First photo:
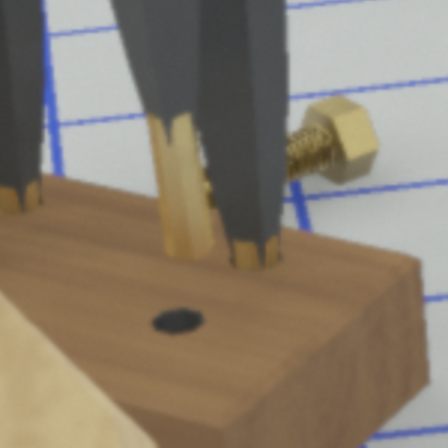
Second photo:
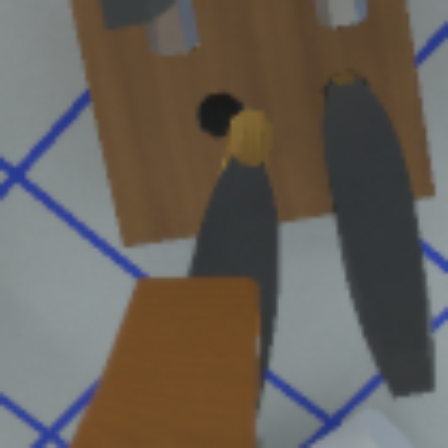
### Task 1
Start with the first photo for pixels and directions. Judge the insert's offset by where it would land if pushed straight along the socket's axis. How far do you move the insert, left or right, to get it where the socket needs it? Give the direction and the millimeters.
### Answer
2.1 mm left

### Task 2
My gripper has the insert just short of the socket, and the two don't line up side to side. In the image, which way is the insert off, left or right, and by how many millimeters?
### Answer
Right, 2.1 mm

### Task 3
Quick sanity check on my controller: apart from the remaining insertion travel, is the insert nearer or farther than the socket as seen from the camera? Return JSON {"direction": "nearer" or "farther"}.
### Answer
{"direction": "farther"}

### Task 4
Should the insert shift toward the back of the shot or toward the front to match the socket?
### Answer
Toward the front

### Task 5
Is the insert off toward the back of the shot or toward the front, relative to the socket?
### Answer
Toward the back

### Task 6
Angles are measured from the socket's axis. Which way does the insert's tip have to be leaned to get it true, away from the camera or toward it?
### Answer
Toward

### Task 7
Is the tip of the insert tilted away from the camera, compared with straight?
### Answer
Yes

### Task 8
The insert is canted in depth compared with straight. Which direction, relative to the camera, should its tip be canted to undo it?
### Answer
Toward the camera

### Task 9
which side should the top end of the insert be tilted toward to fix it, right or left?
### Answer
right

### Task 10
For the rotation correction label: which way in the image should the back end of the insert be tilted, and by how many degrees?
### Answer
Right, 2°

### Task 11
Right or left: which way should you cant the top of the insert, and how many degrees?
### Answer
Right, 2 degrees
